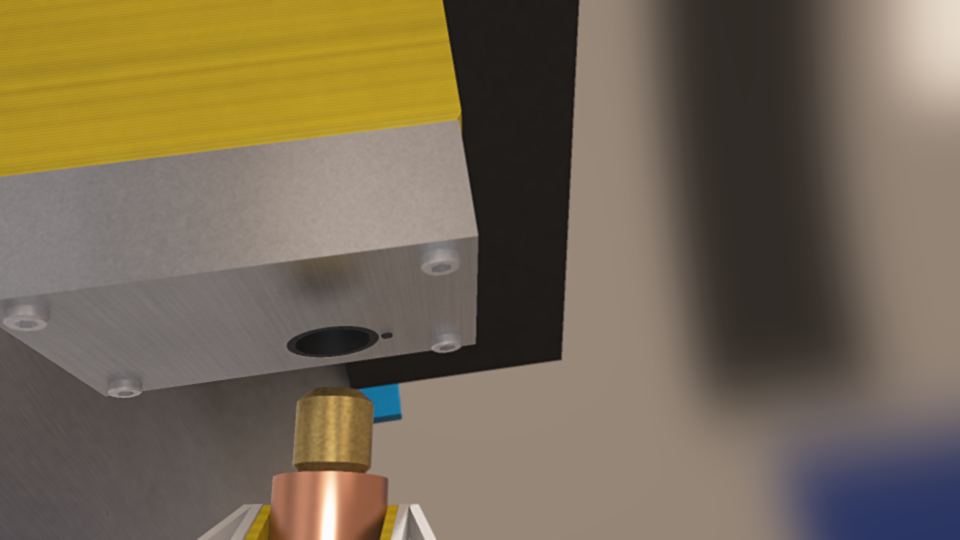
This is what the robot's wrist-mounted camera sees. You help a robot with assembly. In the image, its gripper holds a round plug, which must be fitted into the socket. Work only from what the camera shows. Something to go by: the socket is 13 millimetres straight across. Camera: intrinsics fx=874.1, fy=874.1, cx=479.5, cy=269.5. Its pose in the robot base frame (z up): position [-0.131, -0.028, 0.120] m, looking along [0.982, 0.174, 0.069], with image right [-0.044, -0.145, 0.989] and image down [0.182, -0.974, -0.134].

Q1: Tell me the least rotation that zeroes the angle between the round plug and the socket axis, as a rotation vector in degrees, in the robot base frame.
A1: [-8, 2, -2]
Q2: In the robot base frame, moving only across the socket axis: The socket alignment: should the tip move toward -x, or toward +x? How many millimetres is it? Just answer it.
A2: +x, 3.0 mm
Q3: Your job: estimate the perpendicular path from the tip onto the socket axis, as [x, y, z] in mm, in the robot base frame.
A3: [3.0, -0.7, -0.1]
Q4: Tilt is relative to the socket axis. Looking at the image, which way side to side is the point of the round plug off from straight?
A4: Right
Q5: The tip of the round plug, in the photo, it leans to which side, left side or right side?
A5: right
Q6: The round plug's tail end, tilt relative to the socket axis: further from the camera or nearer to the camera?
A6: Further
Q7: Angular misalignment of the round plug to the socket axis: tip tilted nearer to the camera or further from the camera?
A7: Nearer
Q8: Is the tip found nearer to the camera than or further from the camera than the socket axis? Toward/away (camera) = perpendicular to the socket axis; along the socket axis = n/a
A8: Nearer
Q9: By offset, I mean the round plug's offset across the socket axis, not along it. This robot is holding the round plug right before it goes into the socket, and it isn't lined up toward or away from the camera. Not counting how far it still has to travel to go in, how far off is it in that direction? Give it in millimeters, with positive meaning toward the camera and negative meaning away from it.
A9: +3.1 mm
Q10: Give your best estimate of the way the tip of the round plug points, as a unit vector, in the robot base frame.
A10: [0.17, 0.97, 0.15]
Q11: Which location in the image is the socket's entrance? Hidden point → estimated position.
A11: [333, 342]
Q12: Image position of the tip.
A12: [336, 392]
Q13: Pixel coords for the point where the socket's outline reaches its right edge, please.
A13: [370, 338]
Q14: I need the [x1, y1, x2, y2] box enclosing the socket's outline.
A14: [295, 328, 370, 354]
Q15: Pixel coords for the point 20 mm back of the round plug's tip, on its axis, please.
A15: [329, 517]
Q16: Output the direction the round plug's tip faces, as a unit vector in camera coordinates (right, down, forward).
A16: [0.00, -0.94, 0.35]
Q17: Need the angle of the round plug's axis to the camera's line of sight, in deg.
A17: 78 deg
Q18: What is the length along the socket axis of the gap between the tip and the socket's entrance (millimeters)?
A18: 9.9 mm
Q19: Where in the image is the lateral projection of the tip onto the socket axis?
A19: [338, 397]
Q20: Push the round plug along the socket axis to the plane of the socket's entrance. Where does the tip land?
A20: [331, 336]
